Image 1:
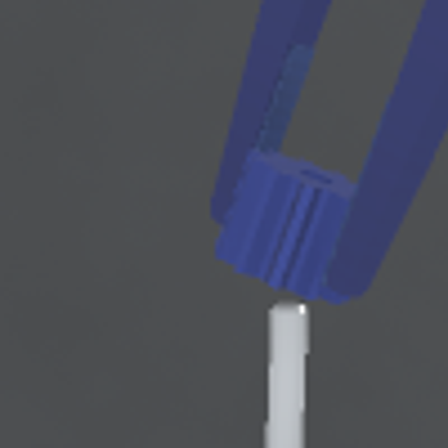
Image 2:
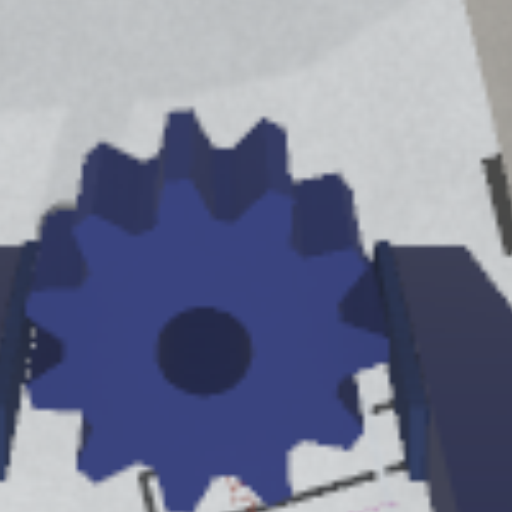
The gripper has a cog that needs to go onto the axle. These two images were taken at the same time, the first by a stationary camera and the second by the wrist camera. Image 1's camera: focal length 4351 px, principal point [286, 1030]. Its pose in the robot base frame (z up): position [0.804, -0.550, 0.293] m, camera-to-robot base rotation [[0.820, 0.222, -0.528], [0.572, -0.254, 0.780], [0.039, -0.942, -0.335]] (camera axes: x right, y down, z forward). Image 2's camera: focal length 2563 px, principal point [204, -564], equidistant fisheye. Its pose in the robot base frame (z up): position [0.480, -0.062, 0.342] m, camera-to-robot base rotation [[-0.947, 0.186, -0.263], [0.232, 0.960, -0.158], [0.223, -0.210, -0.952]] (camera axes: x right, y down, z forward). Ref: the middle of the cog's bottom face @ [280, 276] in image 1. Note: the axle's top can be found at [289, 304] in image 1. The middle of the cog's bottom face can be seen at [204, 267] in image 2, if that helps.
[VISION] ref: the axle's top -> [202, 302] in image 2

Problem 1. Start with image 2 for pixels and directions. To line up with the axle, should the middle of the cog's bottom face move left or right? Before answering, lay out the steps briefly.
Leading end at [204, 267], axle at [202, 302]
Gap along the axis ≈ 4.5 mm
Pushed straight on, it lands at [188, 260]
Its miss has a component of 13.7 px left
Scale that way ≈ 15.42 px/mm
Offset = 13.7 / 15.42 = 0.9 mm
Final answer: right
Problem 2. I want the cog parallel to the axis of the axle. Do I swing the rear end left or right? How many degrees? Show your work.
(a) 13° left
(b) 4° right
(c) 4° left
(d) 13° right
Leading end at [204, 267]
10 mm back along its center line: [204, 321]
If it were straight, that would be at [242, 284]
The difference has a component of 36.7 px left
At about 16.84 px/mm, that's 36.7 / 16.84 = 2.2 mm
Its rear end leans asin(2.2 / 10) = 13° that way, so its leading end points right
Final answer: d
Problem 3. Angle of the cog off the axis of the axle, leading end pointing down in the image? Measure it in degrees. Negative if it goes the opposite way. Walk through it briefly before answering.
Leading end at [204, 267]
10 mm back along its center line: [204, 321]
If it were straight, that would be at [242, 284]
The difference has a component of 36.4 px down in the image
At about 16.85 px/mm, that's 36.4 / 16.85 = 2.2 mm
Its rear end leans asin(2.2 / 10) = 13° that way, so its leading end points up in the image
Final answer: -13
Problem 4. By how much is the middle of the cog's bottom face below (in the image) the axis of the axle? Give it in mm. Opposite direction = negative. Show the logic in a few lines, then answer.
Leading end at [204, 267], axle at [202, 302]
Gap along the axis ≈ 4.5 mm
Pushed straight on, it lands at [188, 260]
Its miss has a component of 42.7 px up in the image
Scale that way ≈ 15.42 px/mm
Offset = 42.7 / 15.42 = 2.8 mm
Final answer: -2.8
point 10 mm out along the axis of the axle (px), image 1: [292, 235]
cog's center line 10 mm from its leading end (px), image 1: [304, 210]
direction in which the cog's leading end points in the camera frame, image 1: [-0.34, 0.88, 0.33]
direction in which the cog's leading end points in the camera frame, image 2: [0.00, 0.00, 1.00]
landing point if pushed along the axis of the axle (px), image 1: [279, 307]
